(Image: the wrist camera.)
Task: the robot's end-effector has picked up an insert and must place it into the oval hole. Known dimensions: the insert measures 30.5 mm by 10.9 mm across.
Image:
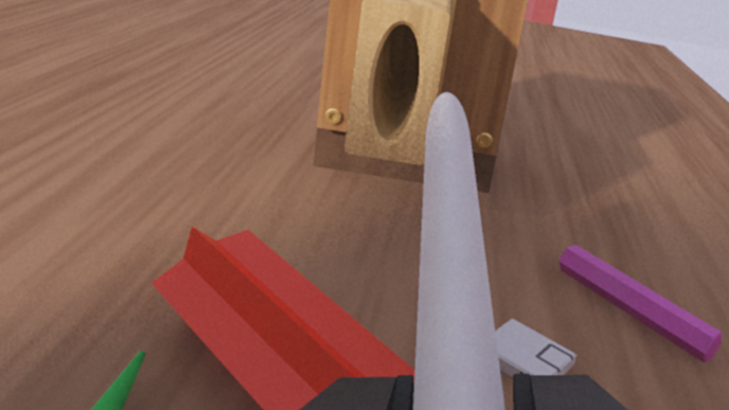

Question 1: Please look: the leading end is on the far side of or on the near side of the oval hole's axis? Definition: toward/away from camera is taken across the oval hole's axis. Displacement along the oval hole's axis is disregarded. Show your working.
Leading end at [448, 154], oval hole at [395, 84]
Gap along the axis ≈ 15.7 mm
Pushed straight in, it lands at [449, 131]
Its miss has a component of 37.3 px to the far side
Scale that way ≈ 3.72 px/mm
Offset = 37.3 / 3.72 = 10.0 mm
=> far side
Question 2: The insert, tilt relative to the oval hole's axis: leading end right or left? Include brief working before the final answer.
Leading end at [448, 154]
50 mm back along its center line: [453, 264]
If it were straight, that would be at [444, 263]
The difference has a component of 9.1 px right
At about 5.91 px/mm, that's 9.1 / 5.91 = 1.5 mm
Its rear end leans asin(1.5 / 50) = 2° that way, so its leading end points left
=> left
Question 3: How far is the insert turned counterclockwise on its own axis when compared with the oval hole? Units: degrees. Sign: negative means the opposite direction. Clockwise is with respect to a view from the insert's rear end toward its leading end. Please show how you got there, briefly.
Across its leading end, its midline runs from [425, 154] to [471, 153]
Matched to the oval hole, that would run from [425, 150] to [470, 157]
So it's rolled about 11° counterclockwise
=> 11
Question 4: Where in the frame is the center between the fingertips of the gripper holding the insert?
[464, 399]
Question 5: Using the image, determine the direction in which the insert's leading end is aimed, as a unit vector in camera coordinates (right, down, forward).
[-0.05, -0.35, 0.94]
